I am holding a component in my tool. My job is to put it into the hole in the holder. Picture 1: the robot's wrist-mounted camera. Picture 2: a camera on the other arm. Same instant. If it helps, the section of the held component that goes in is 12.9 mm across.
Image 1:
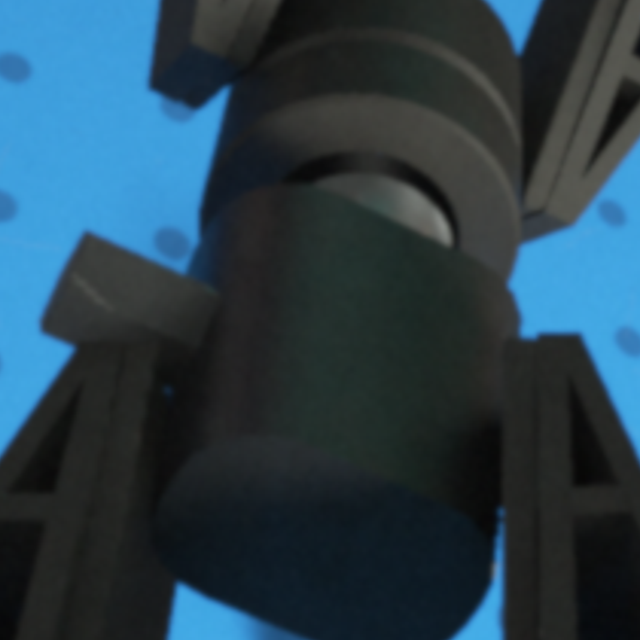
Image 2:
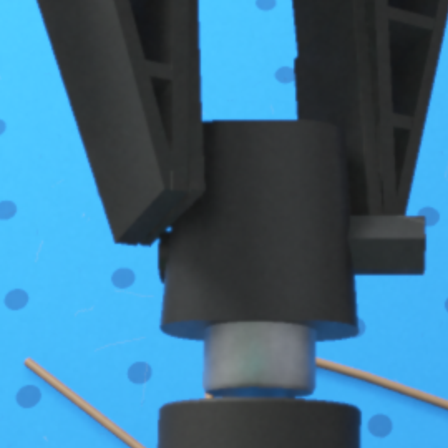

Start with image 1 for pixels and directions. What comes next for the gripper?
It's lined up and straight, so slide it straight in.
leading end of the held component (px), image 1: (361, 247)
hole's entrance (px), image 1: (359, 236)
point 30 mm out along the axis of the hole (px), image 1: (322, 531)
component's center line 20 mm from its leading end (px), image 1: (339, 433)
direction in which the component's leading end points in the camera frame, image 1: [-0.01, -0.46, 0.89]
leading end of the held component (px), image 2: (259, 393)
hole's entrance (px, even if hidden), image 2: (260, 407)
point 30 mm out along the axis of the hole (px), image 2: (265, 154)
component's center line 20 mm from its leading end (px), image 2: (262, 222)
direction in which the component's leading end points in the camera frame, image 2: [0.00, 0.98, -0.18]
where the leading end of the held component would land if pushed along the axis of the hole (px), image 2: (259, 407)
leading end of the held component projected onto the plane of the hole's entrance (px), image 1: (363, 234)
